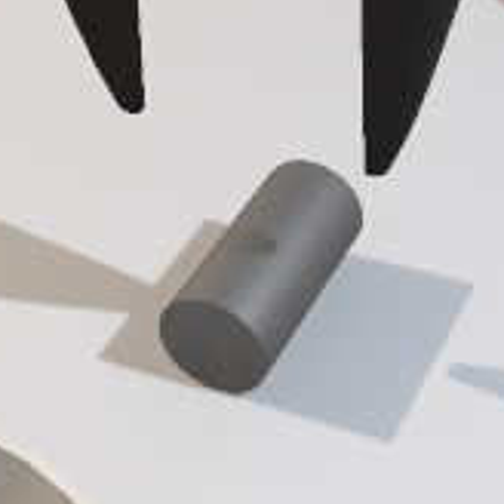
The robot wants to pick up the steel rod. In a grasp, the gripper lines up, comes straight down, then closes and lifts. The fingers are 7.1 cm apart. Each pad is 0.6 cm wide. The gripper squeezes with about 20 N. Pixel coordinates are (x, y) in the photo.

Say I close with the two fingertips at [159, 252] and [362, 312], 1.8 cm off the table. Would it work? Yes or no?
Yes
